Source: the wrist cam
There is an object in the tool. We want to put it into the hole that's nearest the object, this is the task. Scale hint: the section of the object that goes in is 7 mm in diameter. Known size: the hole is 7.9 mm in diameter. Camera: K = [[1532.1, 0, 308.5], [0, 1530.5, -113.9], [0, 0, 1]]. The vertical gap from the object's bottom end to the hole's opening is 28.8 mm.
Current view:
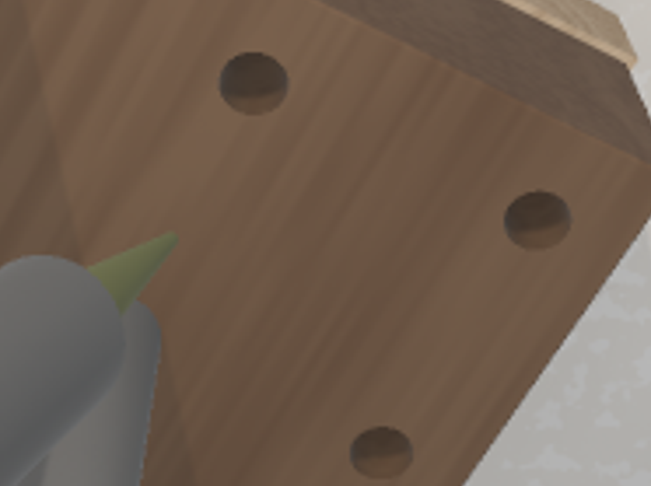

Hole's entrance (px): (253, 84)
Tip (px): (171, 239)
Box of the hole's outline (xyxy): [218, 52, 288, 115]
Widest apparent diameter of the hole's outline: 70 px
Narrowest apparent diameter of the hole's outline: 63 px
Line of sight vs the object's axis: 24°
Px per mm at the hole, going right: 8.9
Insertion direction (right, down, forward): [0.00, -0.33, 0.95]
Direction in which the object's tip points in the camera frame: [0.23, -0.03, 0.97]
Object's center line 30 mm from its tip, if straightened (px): (138, 453)
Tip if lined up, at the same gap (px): (243, 220)
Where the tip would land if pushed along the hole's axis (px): (193, 99)

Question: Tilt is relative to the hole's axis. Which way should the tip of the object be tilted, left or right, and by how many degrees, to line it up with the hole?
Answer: Left, 15 degrees

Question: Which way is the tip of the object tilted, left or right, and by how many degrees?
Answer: Right, 15 degrees

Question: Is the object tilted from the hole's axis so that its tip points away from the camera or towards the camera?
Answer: Away

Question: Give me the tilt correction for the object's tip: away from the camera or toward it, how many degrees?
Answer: Toward the camera, 16°

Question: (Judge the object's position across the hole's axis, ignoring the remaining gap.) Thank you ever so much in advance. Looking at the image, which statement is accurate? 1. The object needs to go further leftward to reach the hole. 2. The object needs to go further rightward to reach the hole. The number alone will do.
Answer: 2

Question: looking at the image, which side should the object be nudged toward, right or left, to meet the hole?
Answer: right

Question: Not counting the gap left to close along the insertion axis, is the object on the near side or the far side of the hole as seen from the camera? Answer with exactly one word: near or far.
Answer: far

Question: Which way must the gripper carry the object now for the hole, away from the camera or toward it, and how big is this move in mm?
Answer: Toward the camera, 2.8 mm.
